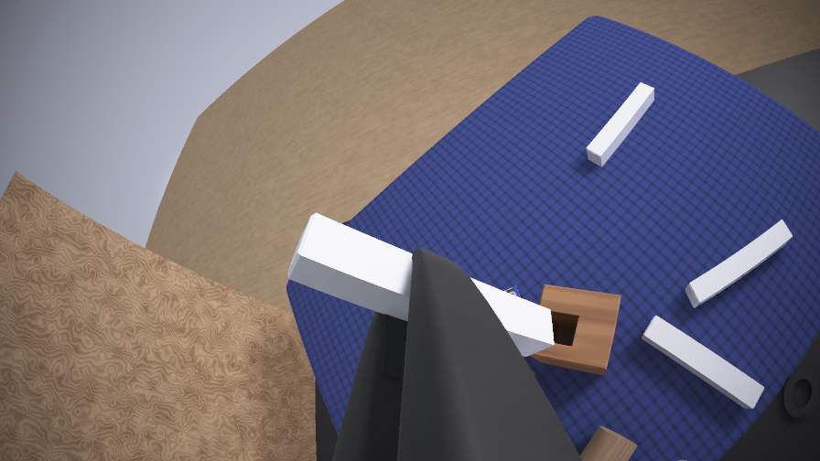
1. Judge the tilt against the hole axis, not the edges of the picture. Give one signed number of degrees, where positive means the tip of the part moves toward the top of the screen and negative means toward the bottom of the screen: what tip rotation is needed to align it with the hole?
10
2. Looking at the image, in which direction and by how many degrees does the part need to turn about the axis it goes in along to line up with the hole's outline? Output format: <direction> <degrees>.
clockwise 25
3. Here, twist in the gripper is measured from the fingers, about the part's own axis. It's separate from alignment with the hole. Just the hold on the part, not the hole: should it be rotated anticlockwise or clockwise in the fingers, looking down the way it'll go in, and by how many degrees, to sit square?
Anticlockwise, 15°
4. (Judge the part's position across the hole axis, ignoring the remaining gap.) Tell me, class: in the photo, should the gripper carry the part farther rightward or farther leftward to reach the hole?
It should carry it farther rightward.
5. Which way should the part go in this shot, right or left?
It should go right.
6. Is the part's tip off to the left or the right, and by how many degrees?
The right, 32°
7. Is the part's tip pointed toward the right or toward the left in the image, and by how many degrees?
Toward the right, 32°
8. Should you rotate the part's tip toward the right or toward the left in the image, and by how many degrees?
Toward the left, 32°
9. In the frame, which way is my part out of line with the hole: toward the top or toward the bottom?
bottom
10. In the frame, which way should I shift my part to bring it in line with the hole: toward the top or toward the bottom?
top
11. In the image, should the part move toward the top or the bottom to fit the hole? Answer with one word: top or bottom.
top
